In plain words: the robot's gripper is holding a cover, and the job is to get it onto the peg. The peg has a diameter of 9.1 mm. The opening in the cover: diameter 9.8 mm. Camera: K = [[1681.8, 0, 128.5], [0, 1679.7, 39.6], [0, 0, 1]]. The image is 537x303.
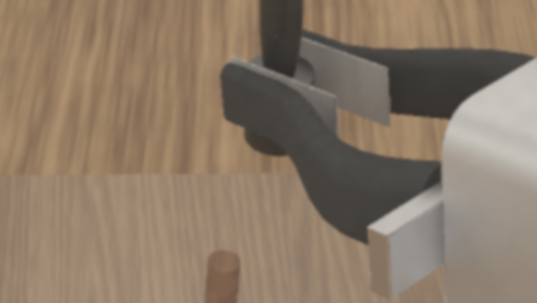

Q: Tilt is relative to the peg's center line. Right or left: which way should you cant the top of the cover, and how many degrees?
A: Right, 3 degrees

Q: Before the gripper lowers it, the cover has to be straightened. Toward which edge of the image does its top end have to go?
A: Right

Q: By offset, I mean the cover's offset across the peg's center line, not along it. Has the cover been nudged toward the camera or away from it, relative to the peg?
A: Away from it

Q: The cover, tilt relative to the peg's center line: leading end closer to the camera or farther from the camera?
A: farther

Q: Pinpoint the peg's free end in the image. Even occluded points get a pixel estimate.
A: (223, 261)

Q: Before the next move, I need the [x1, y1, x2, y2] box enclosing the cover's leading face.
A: [243, 114, 311, 157]

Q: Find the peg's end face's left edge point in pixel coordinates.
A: (207, 259)

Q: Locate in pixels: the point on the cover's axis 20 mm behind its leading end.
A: (279, 74)

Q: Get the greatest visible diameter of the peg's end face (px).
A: 33

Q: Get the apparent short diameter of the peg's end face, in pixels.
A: 22

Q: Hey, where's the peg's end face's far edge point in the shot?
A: (224, 250)

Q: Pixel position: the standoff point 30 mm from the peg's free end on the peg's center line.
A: (229, 173)

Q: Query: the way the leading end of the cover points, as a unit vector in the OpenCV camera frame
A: [0.03, 0.81, 0.59]

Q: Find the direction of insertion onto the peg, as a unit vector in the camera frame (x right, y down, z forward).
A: [-0.02, 0.83, 0.55]

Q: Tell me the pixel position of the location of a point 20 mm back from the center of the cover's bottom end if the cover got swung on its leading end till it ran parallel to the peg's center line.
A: (283, 72)

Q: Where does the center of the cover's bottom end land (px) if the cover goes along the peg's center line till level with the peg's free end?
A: (268, 249)
